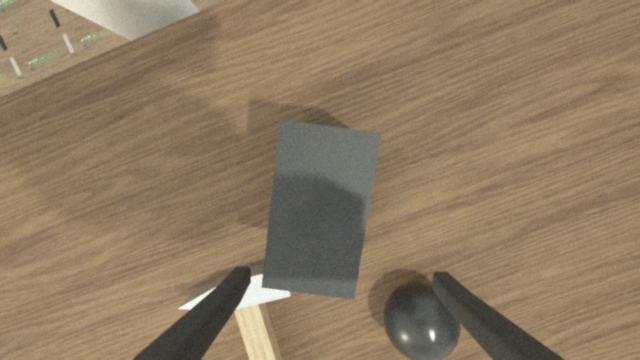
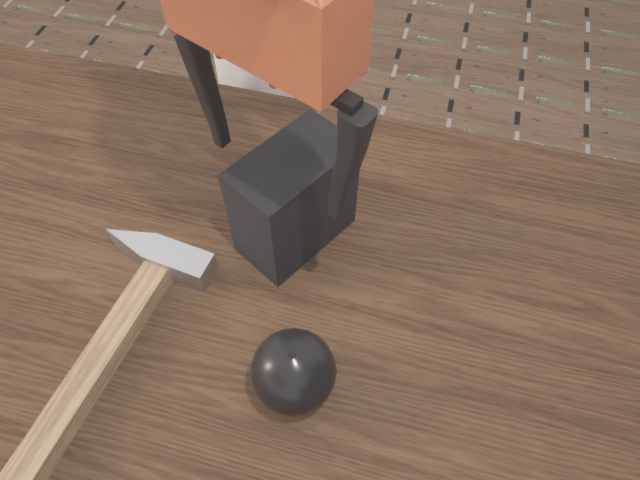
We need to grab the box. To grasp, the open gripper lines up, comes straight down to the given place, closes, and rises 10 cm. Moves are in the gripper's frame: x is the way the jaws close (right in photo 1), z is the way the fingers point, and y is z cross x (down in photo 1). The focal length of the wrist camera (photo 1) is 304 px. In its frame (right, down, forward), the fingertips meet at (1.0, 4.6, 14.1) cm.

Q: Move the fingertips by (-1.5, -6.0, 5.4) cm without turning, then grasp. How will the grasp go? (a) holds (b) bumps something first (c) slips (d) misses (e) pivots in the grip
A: a

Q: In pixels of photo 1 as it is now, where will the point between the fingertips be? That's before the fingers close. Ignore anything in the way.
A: (315, 143)

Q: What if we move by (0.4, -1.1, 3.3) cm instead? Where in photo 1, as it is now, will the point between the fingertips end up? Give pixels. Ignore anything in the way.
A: (345, 233)

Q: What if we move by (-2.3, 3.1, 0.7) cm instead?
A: (293, 328)

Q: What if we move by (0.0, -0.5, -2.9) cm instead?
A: (345, 302)

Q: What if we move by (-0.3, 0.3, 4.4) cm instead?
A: (332, 250)

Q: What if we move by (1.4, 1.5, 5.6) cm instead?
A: (356, 261)

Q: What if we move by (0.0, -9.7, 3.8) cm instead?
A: (343, 77)

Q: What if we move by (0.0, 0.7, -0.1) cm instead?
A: (340, 293)
